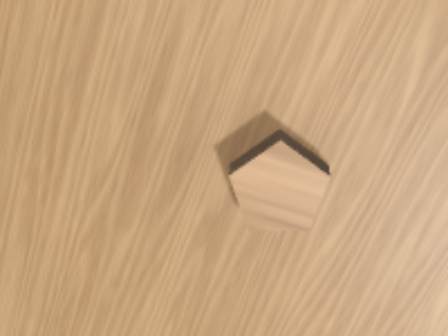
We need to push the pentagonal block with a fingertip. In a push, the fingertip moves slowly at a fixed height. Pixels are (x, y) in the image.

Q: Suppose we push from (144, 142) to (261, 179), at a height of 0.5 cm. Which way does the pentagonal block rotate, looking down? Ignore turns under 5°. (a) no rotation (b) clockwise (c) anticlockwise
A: a
